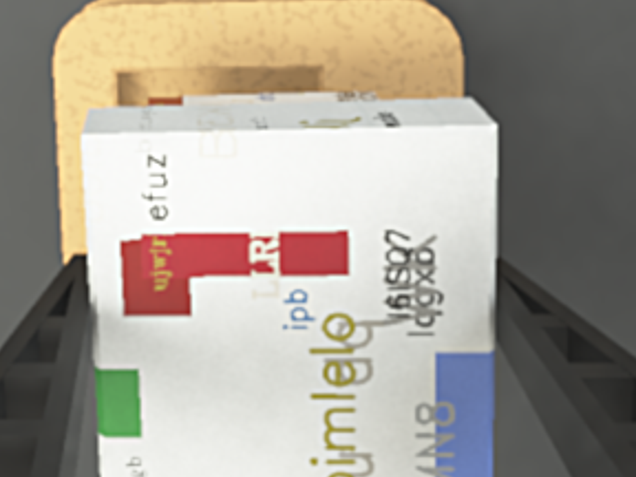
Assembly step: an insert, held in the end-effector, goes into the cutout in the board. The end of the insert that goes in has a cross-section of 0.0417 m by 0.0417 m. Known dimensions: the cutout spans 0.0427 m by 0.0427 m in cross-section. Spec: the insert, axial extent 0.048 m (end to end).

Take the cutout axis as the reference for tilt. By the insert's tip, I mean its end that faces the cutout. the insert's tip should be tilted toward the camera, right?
no
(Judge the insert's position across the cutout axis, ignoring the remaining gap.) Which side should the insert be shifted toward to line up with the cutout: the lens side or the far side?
the far side
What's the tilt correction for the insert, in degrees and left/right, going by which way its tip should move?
5° right
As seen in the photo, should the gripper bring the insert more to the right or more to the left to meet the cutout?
It should bring it more to the left.
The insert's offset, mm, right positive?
8.7 mm
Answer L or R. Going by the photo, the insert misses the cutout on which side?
R
